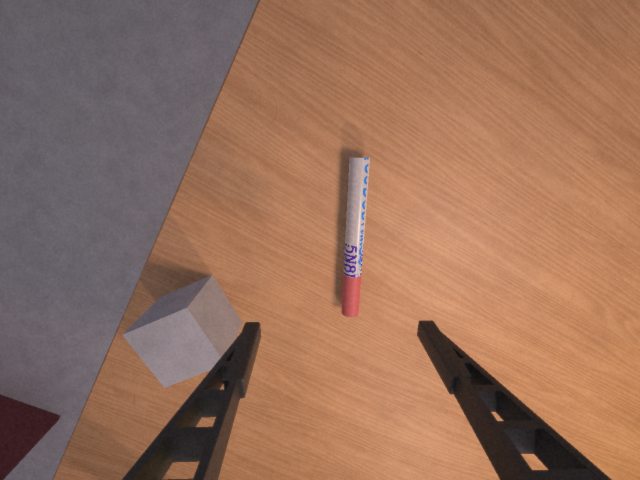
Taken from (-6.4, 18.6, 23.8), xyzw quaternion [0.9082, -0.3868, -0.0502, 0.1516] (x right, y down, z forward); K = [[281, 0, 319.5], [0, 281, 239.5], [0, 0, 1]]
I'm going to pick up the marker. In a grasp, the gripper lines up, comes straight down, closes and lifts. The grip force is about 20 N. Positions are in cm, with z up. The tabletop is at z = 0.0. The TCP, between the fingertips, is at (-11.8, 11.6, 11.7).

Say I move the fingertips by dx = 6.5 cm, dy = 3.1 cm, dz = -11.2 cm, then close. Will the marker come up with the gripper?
Yes
